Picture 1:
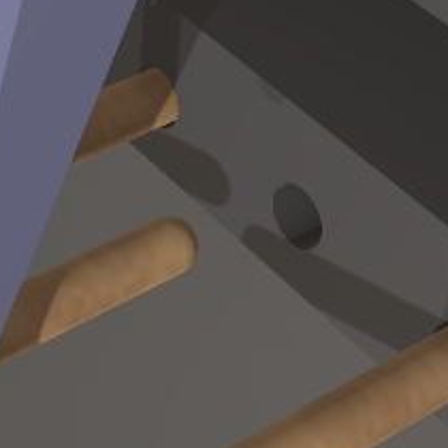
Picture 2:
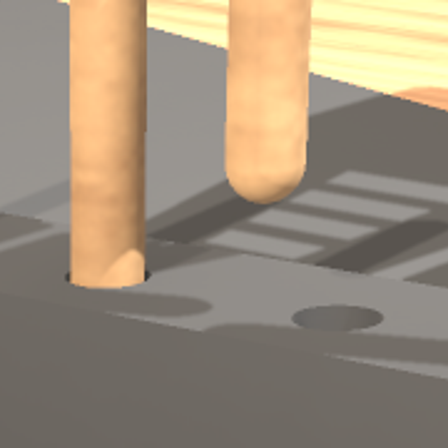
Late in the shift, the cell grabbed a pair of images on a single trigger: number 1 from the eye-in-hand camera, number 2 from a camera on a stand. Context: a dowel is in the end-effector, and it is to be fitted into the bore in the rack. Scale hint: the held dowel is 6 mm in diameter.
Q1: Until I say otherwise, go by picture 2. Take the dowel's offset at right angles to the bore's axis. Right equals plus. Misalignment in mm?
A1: -5.8 mm
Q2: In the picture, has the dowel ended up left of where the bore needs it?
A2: Yes
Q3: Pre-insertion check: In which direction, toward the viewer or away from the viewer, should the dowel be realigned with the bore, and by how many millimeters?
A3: Toward the viewer, 1.1 mm
